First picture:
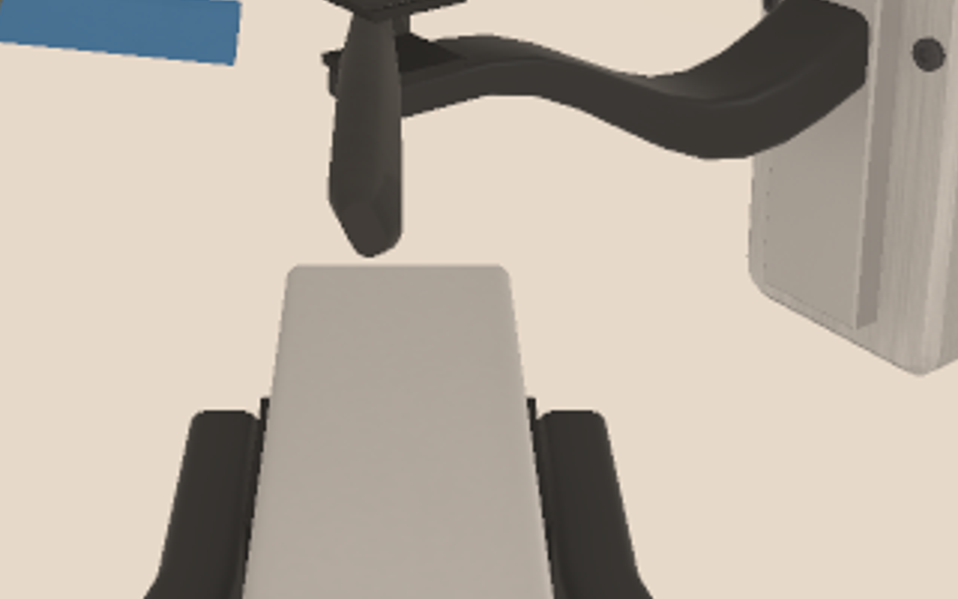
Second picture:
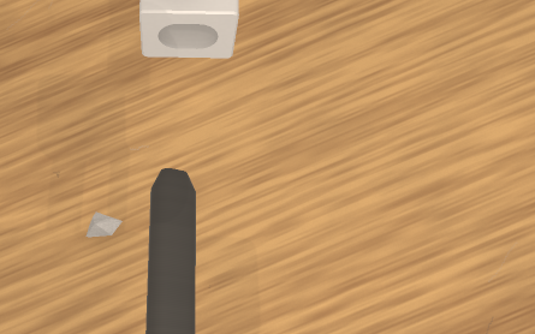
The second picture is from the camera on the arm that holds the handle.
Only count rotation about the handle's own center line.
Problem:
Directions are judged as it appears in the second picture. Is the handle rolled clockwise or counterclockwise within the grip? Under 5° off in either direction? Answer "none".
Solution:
Clockwise
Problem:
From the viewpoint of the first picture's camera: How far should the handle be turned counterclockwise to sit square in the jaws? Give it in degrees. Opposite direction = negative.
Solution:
-25
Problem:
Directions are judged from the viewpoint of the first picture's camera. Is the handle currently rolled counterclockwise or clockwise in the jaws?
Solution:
Counterclockwise
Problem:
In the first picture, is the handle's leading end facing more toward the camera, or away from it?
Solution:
Toward
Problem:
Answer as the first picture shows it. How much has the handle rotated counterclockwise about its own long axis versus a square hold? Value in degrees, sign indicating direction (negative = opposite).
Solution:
25
